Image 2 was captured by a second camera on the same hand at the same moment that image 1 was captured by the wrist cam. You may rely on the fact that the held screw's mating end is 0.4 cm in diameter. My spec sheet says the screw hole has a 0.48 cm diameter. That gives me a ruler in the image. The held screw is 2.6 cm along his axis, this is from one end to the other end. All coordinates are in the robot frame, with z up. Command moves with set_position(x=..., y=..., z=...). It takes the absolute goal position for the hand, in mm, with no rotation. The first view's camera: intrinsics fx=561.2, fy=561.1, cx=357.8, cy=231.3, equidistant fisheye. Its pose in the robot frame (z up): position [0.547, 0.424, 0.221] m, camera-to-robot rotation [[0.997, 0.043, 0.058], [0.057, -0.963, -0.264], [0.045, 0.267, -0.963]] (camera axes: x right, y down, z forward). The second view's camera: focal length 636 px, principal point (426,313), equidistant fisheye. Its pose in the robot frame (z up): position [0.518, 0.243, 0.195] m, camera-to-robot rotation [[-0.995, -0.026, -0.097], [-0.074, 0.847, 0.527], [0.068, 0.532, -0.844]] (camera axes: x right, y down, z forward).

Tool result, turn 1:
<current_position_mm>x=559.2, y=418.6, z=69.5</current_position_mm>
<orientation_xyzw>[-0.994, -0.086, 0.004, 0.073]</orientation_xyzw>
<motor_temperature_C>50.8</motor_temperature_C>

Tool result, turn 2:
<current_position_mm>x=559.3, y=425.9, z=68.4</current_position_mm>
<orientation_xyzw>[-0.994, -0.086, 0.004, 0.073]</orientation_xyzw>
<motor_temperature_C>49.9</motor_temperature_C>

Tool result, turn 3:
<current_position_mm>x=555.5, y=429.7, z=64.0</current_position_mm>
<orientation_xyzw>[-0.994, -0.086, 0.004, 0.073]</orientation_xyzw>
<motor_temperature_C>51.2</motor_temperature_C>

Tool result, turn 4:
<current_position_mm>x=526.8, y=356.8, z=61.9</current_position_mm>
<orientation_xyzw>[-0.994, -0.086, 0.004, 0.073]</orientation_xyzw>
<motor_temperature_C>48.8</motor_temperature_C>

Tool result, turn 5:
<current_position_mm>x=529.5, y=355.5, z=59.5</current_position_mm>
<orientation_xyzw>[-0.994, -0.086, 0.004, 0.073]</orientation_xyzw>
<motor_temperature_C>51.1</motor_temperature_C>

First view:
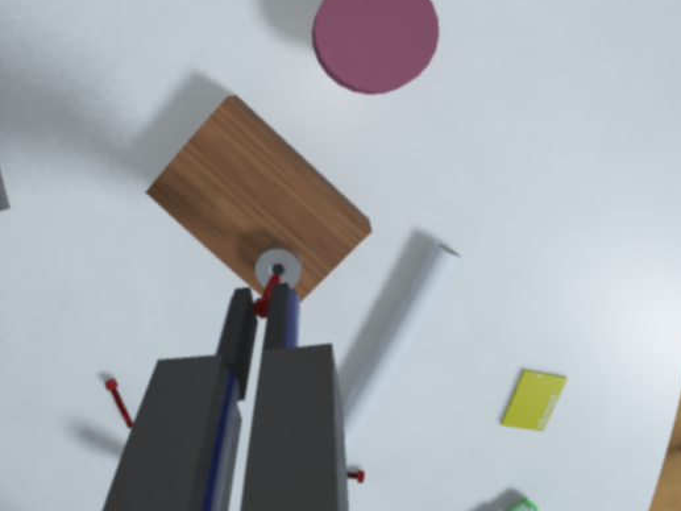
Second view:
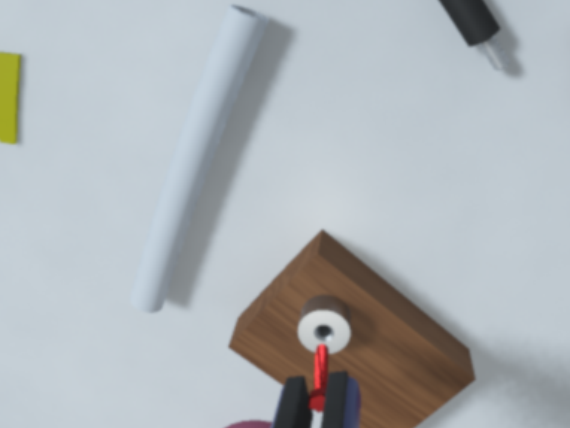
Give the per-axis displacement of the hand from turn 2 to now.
x=-29.8, y=-70.4, z=-8.9
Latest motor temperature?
51.1 C
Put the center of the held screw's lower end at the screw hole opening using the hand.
set_position(x=529.6, y=355.6, z=50.8)
